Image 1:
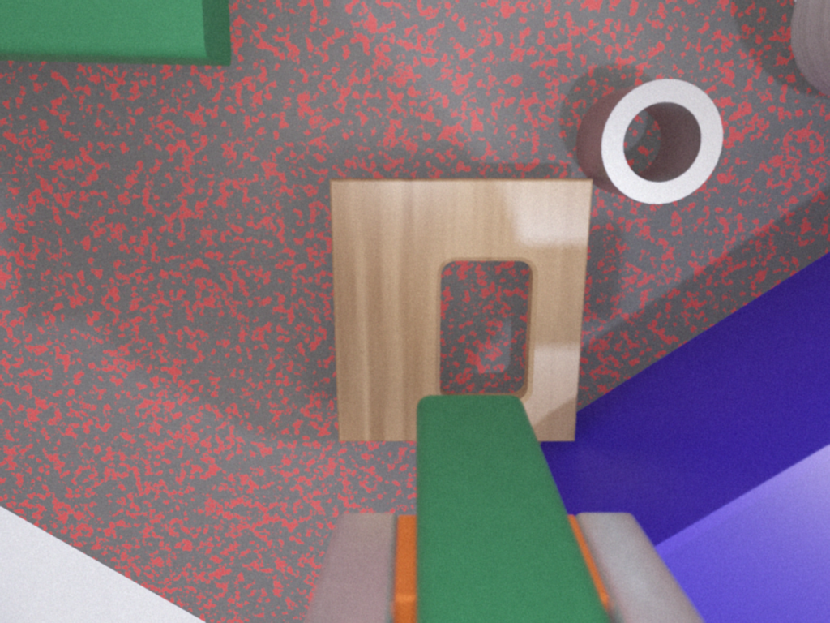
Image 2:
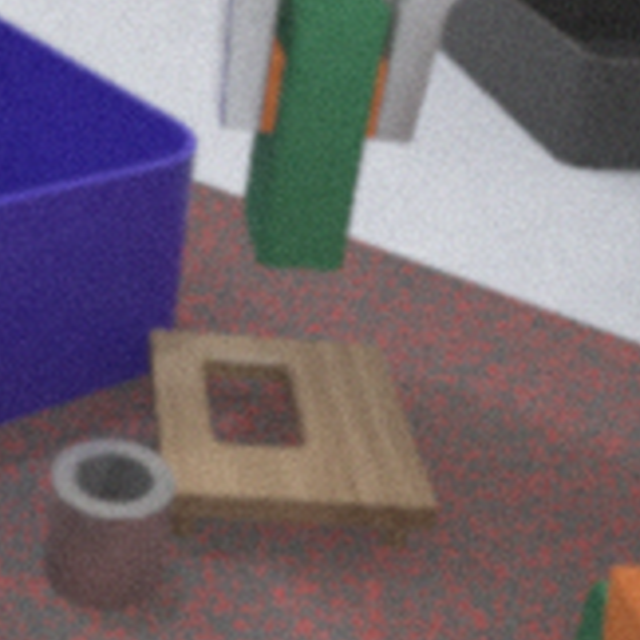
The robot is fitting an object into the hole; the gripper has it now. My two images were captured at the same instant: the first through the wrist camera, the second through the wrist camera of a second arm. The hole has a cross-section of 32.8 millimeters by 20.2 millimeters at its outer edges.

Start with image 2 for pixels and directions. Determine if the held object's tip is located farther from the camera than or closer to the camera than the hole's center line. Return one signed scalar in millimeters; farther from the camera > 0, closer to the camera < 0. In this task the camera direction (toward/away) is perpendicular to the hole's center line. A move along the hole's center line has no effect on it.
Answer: 18.0

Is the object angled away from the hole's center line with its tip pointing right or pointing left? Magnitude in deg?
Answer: 0 degrees

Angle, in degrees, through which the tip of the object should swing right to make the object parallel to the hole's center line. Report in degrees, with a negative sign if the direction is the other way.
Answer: 0

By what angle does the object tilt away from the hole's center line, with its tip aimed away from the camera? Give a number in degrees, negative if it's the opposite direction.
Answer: 0

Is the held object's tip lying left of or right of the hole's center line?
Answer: right
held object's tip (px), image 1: (468, 475)
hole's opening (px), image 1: (485, 334)
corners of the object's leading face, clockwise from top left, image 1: (416, 394), (524, 394), (517, 551), (416, 551)
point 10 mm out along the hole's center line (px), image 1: (490, 348)
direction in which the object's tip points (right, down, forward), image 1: [0.00, -0.26, 0.97]
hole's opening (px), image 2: (252, 398)
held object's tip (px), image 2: (290, 234)
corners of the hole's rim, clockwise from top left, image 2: (201, 355), (288, 360), (309, 447), (213, 441)
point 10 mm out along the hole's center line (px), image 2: (259, 360)
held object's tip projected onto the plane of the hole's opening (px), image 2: (270, 358)
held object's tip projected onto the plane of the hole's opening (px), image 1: (457, 405)

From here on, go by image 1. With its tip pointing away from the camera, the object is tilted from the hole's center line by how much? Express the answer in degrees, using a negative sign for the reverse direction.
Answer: 0

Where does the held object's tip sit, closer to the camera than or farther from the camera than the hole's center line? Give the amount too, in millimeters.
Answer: farther, 15.2 mm

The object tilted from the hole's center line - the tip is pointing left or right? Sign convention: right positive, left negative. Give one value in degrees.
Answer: 0
